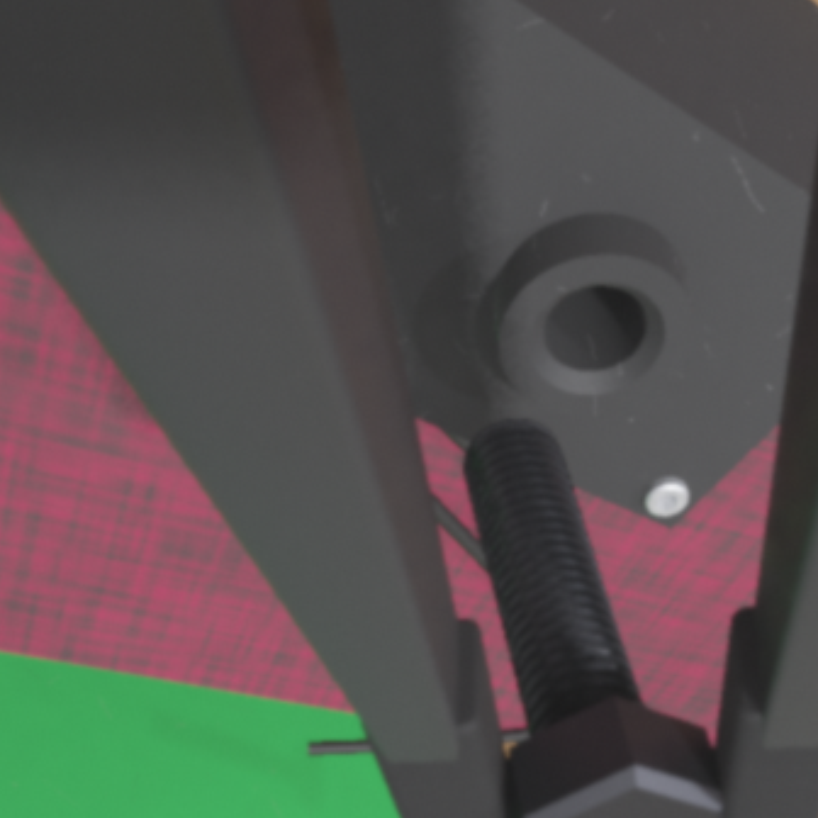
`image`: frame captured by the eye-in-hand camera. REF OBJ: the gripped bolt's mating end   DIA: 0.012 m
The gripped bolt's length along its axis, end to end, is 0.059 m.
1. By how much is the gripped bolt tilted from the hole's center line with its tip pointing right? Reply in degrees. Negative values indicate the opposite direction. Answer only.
-6
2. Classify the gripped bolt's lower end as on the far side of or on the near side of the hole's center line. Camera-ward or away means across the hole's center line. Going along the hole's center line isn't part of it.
Far side
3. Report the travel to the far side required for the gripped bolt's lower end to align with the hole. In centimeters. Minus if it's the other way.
-0.38
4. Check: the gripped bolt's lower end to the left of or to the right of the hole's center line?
Left
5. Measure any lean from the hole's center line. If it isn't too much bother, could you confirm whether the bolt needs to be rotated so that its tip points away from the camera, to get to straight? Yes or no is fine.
No
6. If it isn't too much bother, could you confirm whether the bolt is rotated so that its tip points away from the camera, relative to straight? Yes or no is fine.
Yes
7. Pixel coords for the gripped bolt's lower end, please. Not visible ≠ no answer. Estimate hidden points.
[511, 459]
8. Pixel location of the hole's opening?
[597, 340]
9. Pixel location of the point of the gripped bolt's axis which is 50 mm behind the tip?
[604, 783]
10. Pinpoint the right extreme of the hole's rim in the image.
[649, 332]
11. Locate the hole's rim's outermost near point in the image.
[592, 297]
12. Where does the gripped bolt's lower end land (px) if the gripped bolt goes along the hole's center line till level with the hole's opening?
[502, 382]
